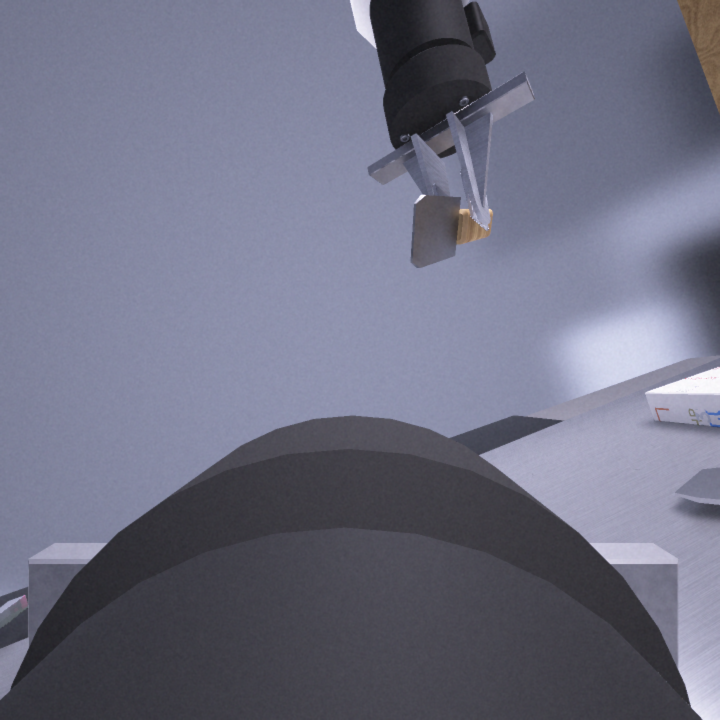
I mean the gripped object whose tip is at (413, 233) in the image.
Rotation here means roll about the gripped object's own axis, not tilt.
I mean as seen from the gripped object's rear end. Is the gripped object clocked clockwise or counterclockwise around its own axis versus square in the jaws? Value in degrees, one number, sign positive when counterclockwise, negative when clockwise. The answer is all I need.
+26

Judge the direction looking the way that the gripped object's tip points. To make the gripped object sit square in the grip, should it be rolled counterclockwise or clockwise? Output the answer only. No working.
clockwise

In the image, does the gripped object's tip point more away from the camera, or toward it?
toward
